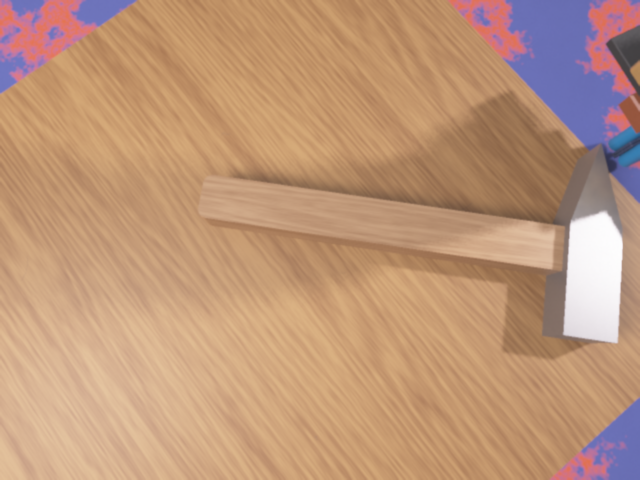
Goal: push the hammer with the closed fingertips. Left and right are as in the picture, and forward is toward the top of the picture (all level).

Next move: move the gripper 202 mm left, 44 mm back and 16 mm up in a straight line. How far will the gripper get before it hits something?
About 13 mm
